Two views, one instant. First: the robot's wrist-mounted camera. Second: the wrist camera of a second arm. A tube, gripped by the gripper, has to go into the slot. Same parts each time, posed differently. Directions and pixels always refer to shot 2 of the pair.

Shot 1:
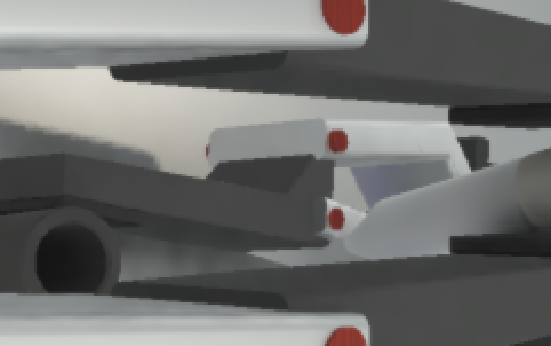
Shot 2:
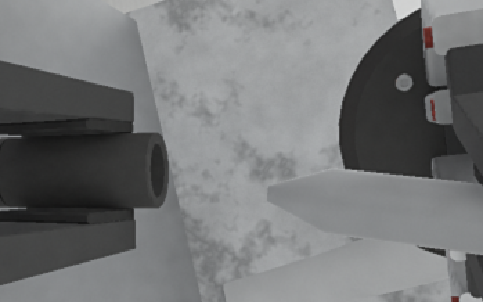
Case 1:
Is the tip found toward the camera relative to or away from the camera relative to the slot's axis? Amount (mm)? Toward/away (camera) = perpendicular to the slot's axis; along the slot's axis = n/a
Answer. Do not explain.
toward, 27.7 mm

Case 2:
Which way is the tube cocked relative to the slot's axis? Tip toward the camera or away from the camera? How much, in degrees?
toward, 2°
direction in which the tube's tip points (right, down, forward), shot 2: [-0.93, -0.12, 0.35]

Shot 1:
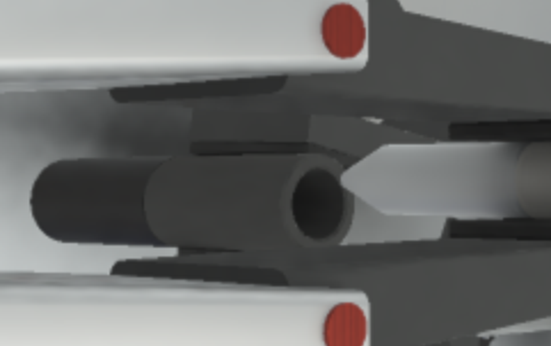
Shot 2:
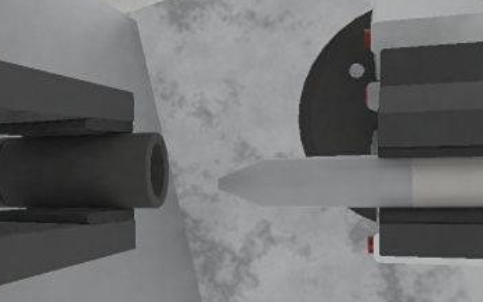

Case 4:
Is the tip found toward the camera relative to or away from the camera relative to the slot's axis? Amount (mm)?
away, 5.7 mm

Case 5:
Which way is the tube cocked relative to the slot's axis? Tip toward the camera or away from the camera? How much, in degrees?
toward, 2°
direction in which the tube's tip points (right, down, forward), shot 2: [-0.93, 0.02, 0.36]

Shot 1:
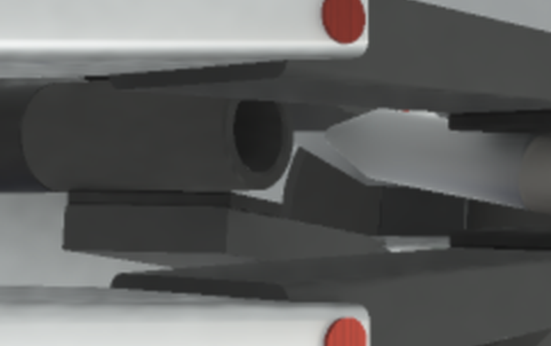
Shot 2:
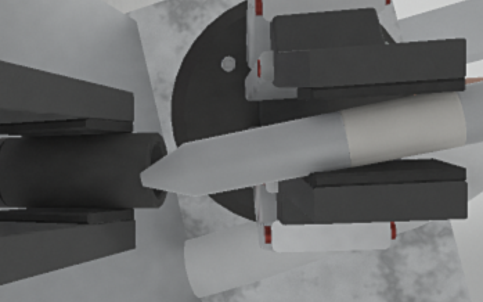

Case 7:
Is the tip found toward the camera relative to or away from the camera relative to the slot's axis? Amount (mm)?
toward, 14.8 mm

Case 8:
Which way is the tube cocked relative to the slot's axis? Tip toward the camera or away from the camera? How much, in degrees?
toward, 8°
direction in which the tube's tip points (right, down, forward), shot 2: [-0.95, 0.19, 0.25]

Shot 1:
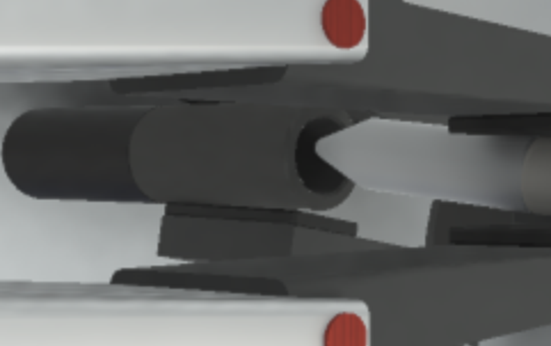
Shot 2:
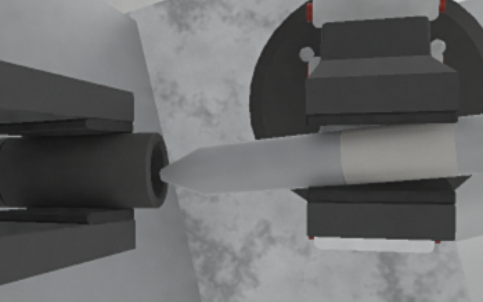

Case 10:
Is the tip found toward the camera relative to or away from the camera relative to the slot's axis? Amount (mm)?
away, 1.3 mm

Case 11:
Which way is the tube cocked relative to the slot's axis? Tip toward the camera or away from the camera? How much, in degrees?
away, 6°
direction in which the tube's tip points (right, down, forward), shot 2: [-0.87, 0.09, 0.48]
